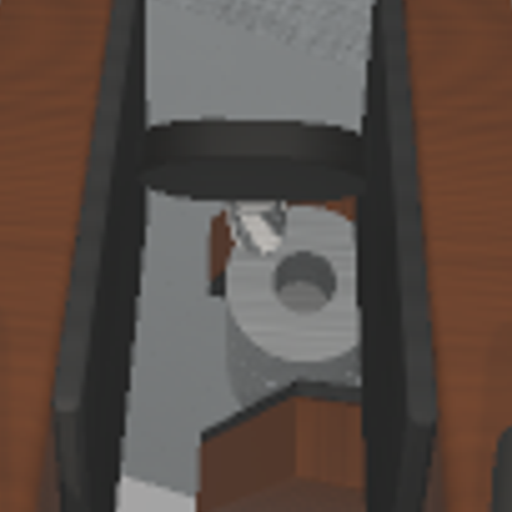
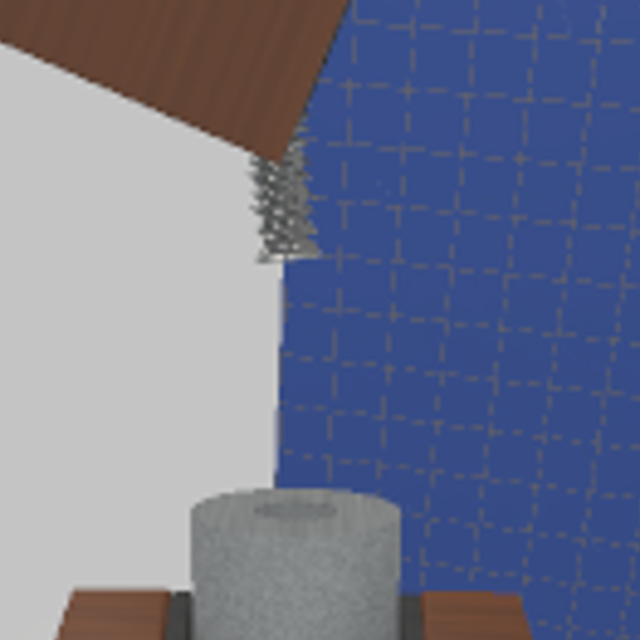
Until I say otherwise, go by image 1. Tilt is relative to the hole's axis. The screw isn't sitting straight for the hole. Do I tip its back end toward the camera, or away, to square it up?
Away
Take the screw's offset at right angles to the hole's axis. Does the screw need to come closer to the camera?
No.
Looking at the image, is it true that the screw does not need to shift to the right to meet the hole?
No
